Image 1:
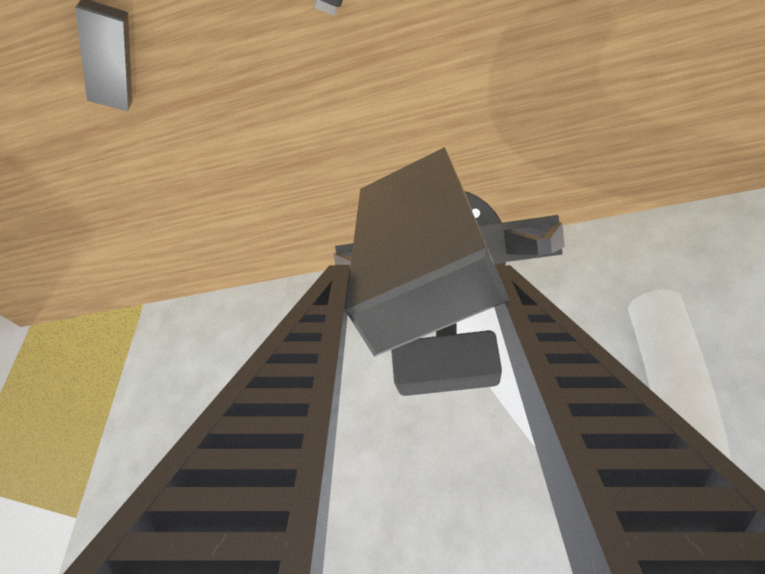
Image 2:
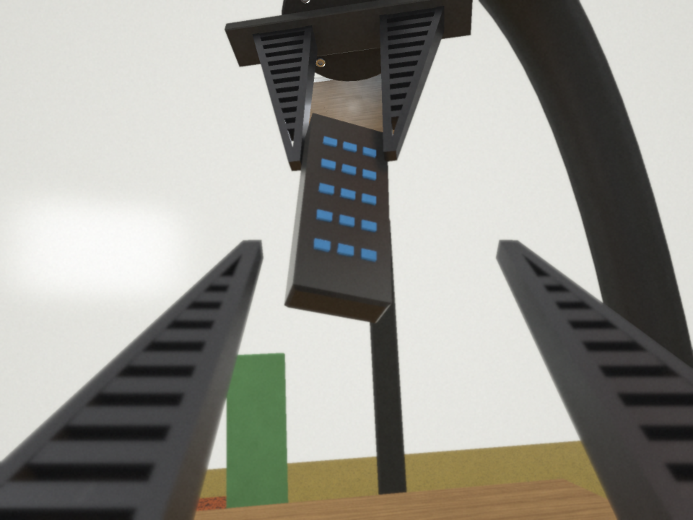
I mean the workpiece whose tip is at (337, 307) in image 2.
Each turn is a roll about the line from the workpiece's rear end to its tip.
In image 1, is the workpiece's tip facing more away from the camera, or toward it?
Away

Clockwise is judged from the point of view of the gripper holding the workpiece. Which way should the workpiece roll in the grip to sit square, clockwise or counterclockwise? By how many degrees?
Clockwise, 27°

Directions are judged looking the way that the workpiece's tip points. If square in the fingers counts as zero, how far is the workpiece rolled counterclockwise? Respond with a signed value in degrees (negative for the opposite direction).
+27

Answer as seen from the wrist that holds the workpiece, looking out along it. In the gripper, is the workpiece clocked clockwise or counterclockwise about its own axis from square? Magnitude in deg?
Counterclockwise, 27°

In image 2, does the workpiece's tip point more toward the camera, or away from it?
Toward

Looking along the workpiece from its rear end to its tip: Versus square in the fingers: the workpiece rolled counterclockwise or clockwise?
Counterclockwise
